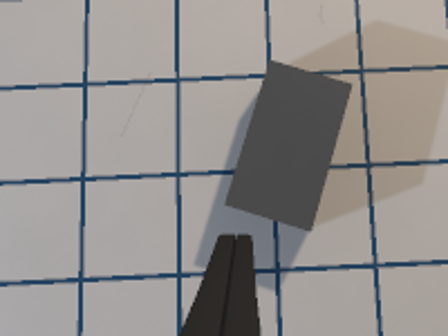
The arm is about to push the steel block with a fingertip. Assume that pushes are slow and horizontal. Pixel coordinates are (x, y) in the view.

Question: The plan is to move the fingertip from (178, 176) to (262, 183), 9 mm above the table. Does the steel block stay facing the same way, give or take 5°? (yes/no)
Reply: no
